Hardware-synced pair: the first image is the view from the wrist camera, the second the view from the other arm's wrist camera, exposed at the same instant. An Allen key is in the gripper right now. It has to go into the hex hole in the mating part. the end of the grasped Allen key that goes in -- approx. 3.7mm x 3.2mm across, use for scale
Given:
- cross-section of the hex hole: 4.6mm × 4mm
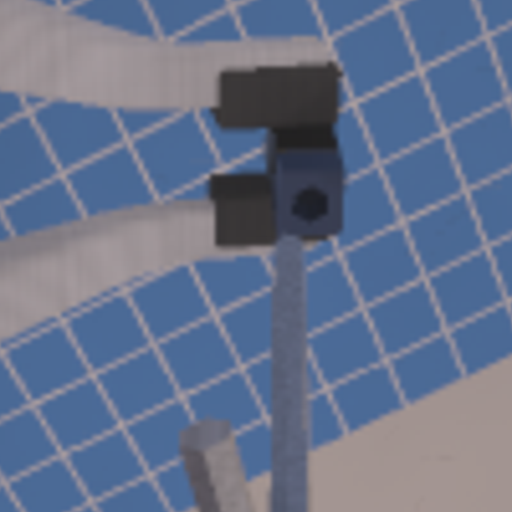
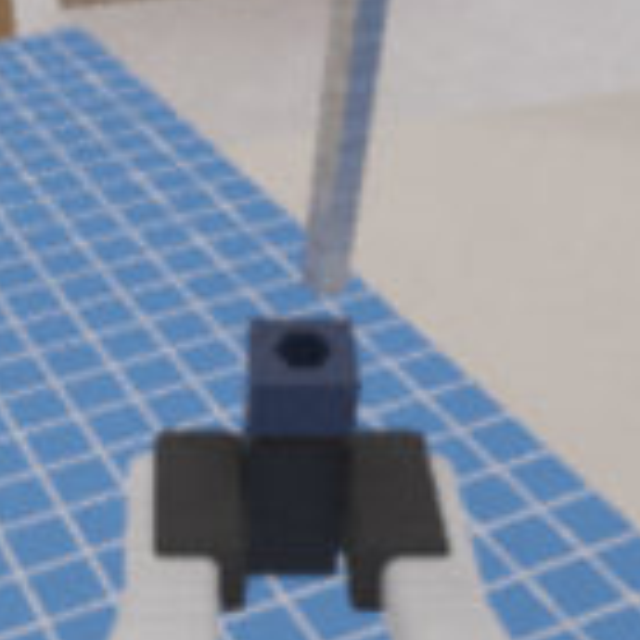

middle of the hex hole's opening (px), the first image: (310, 204)
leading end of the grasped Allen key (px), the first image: (289, 247)
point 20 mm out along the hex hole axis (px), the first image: (327, 287)
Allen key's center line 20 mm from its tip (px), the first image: (289, 342)
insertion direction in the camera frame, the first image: [-0.01, -0.56, 0.83]
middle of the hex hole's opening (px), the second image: (302, 349)
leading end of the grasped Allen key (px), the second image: (325, 281)
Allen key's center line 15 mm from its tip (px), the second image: (347, 106)
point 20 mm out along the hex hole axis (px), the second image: (322, 127)
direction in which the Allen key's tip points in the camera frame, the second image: [0.00, 0.68, 0.74]
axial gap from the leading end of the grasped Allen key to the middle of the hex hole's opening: 9 mm
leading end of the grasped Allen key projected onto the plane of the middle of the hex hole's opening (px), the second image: (315, 378)
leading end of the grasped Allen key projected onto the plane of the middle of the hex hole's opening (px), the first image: (283, 210)
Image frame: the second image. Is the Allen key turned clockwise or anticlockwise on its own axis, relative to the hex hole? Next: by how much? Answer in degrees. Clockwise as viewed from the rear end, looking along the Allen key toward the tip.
Can't tell exactly from this view: probably between 6 deg anticlockwise and 38 deg anticlockwise. A closer look or another angle would help.
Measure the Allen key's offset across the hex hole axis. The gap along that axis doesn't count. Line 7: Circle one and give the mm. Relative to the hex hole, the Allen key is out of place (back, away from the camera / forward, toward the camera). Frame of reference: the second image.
Forward, toward the camera, 3 mm
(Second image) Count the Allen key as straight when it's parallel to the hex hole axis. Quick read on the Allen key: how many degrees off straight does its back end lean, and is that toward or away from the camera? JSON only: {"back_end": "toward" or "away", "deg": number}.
{"back_end": "toward", "deg": 4}
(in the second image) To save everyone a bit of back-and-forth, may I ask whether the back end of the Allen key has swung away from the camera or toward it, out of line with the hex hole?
Toward
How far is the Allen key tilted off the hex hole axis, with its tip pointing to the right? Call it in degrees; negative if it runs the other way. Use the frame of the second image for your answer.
-1
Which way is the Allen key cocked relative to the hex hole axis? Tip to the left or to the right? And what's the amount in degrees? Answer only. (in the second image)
1 deg left
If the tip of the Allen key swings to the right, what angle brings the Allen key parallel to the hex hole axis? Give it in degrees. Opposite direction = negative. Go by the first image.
-4
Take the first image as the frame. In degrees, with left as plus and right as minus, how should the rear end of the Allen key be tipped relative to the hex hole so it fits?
-4°
